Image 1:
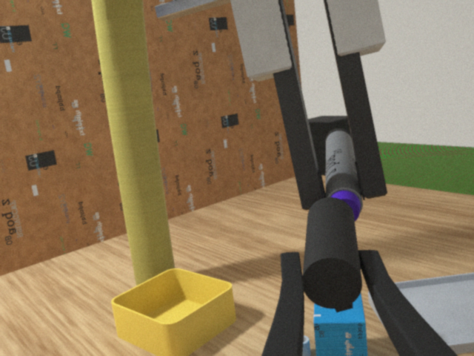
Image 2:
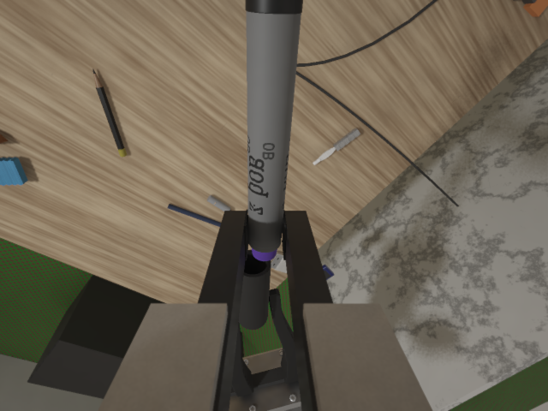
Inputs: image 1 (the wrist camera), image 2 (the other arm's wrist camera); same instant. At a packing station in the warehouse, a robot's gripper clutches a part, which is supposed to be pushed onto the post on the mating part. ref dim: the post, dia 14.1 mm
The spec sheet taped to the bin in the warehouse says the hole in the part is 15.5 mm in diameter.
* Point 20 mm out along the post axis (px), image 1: (347, 239)
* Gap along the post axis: 1.8 mm
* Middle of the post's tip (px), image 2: (264, 258)
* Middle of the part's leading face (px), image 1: (330, 218)
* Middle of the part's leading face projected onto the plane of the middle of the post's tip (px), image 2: (252, 260)
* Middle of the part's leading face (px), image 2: (252, 262)
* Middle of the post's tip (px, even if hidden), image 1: (345, 217)
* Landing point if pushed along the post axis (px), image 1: (330, 216)
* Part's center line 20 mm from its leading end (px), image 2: (252, 286)
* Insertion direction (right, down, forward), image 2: [0.03, -0.79, -0.61]
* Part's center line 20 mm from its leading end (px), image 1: (331, 240)

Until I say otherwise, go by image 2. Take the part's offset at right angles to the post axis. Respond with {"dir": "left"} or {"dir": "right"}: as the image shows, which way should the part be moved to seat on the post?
{"dir": "right"}
